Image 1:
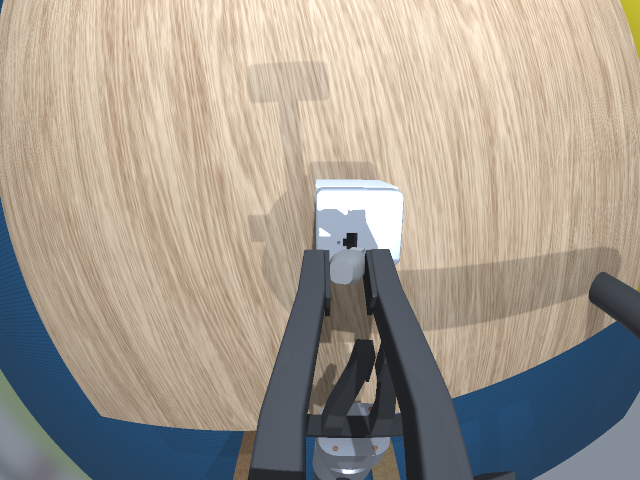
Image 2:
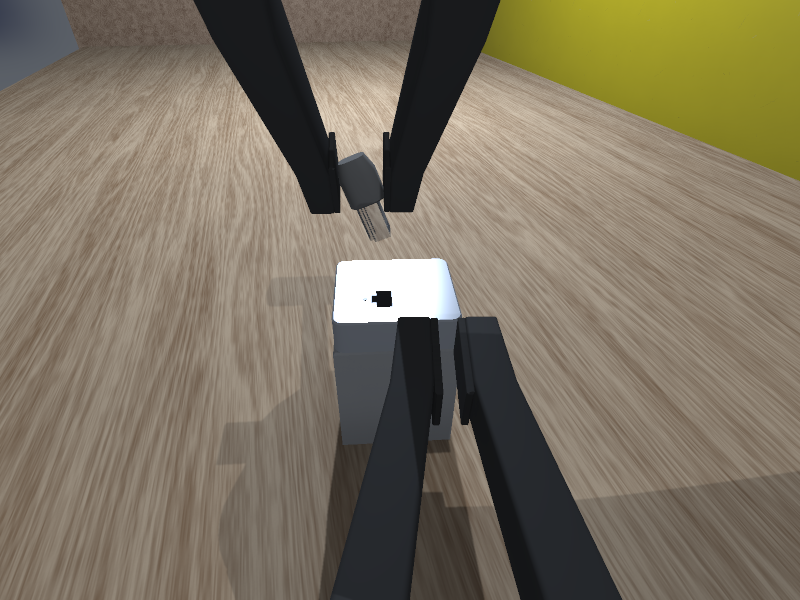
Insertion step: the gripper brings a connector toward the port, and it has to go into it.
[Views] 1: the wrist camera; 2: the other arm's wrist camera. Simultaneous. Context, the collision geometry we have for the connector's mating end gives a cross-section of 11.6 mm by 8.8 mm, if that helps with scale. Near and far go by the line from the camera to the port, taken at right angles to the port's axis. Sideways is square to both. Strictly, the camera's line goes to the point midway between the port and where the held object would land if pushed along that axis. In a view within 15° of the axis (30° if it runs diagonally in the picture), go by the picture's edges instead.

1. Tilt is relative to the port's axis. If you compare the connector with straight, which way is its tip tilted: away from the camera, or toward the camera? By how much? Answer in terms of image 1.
Away from the camera, 16 degrees
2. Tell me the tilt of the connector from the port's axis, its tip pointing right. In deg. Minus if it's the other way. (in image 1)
16
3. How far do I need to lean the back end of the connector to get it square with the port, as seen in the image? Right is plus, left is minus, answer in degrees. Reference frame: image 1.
16°
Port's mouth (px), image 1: (351, 242)
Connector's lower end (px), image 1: (358, 258)
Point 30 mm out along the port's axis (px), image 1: (357, 258)
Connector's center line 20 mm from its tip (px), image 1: (348, 266)
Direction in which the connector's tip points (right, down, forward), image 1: [0.36, -0.13, 0.93]
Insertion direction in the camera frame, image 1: [0.00, -0.28, 0.96]
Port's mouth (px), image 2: (384, 298)
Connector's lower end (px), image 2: (383, 234)
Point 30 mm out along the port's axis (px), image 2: (383, 240)
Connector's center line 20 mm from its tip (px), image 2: (363, 188)
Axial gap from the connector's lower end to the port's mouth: 32.2 mm
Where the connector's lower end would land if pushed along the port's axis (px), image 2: (383, 297)
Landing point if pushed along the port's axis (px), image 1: (351, 241)
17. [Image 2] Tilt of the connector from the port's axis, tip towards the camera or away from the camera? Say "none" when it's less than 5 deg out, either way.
Towards
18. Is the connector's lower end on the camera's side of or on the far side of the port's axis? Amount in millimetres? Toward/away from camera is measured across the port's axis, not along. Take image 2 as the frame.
0.7 mm to the far side
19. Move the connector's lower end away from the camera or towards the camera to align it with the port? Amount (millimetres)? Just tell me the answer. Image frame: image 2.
0.7 mm towards
